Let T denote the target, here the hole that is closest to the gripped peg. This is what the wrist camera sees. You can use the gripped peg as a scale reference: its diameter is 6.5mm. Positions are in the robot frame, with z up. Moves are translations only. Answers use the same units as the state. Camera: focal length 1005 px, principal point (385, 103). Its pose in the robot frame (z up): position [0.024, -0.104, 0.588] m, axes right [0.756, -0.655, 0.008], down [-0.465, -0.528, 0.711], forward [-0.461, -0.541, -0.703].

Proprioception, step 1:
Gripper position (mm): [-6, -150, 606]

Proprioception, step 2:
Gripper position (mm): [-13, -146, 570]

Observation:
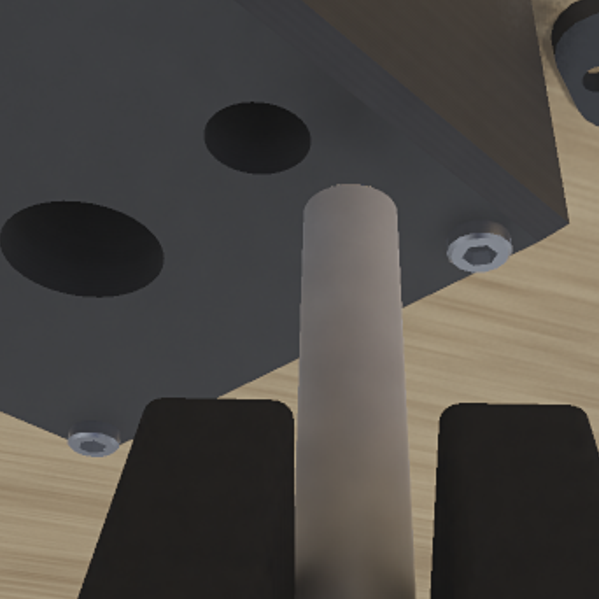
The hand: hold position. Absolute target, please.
[-13, -146, 570]

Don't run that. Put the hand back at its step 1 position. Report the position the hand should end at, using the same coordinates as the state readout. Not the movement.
[-6, -150, 606]

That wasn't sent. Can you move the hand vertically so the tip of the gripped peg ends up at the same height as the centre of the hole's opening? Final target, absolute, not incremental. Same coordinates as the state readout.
[-13, -146, 565]
